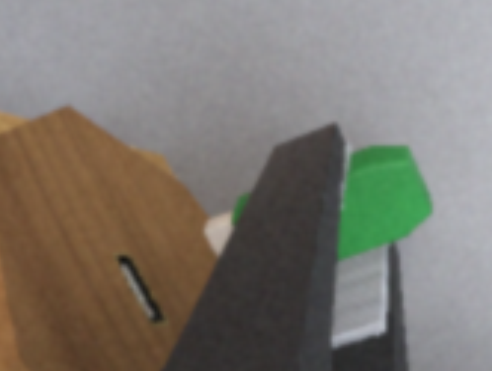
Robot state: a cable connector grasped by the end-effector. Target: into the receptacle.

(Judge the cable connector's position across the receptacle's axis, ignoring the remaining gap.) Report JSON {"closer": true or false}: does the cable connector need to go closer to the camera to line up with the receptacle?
{"closer": true}
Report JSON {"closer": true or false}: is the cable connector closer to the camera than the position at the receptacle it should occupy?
{"closer": false}
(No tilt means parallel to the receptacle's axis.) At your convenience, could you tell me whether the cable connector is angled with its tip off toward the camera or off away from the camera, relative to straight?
Away
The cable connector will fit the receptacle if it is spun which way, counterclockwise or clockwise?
clockwise
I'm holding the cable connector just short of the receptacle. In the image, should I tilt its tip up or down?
Down
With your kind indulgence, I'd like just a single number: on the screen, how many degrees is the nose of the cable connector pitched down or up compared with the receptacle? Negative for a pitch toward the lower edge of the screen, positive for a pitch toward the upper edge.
+14°
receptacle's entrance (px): (140, 288)
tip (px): (221, 253)
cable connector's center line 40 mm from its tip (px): (411, 182)
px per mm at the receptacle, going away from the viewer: 2.4
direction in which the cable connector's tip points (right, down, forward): [-0.92, 0.35, 0.15]
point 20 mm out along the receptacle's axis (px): (224, 227)
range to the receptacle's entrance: 15.8 cm
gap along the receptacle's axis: 10.4 mm
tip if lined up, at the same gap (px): (183, 257)
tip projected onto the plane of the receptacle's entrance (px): (181, 281)
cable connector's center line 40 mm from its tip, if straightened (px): (387, 134)
